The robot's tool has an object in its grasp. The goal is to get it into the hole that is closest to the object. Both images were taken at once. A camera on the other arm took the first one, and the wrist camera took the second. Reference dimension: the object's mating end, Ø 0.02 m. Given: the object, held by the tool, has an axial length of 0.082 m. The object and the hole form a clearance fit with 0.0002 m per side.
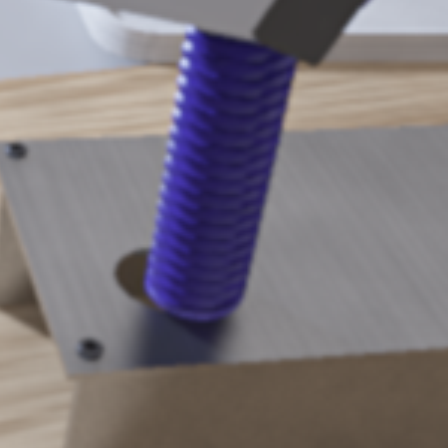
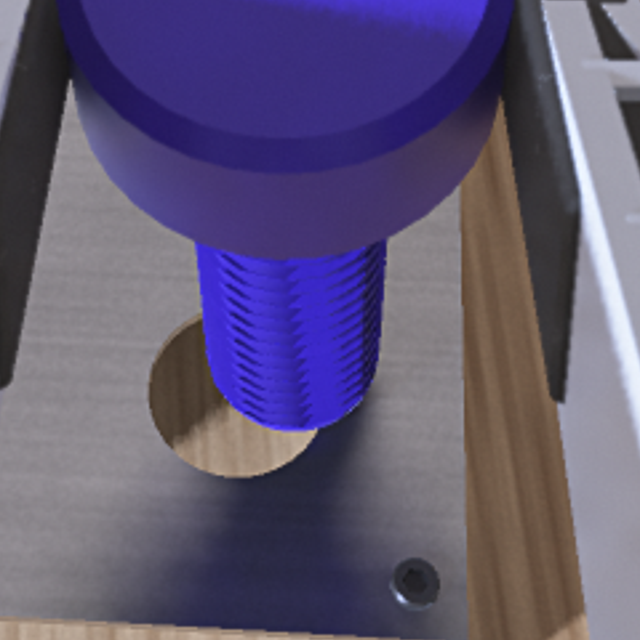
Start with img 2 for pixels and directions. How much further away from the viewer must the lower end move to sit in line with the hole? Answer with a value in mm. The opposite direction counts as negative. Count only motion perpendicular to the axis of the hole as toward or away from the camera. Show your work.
Img 2: lower end at (293, 350), hole at (237, 388)
Img 1: lower end at (195, 289), hole at (164, 278)
Let g be the gap along the axis, d the offset away from img 2's camera, and s the offset to the right in img 2
s ≈ 6.4 mm
In img 2 it looks 4.0 mm out along the axis: 0.4 g + 0.91 d - 0.03 s = 4.0
In img 1 it looks -0.8 mm out along the axis: 0.8 g + 0.28 d - 0.53 s = -0.8
Solving: g = 1.9 mm, d = 3.8 mm
Final answer: -3.8
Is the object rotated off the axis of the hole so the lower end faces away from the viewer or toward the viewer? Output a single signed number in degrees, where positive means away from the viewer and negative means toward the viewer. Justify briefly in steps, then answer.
If it were straight, the object would be seen about 25° from end-on
It's seen about 22° from end-on
Its upper end leans 25 - 22 = 3° toward the viewer, so its lower end points away from the viewer
Final answer: 3
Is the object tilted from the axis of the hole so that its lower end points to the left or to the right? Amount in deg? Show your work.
Lower end at (293, 350)
50 mm back along its center line: (288, 141)
If it were straight, that would be at (300, 120)
The difference has a component of 11.7 px to the left
At about 10.56 px/mm, that's 11.7 / 10.56 = 1.1 mm
Its upper end leans asin(1.1 / 50) = 1° that way, so its lower end points to the right
Final answer: 1 degree right
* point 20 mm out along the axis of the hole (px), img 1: (183, 196)
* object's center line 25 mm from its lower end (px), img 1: (215, 182)
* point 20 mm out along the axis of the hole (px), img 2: (235, 308)
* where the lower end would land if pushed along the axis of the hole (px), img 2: (293, 357)
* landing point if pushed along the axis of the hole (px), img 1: (193, 296)
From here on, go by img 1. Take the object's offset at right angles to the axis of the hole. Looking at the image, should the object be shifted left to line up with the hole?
Yes
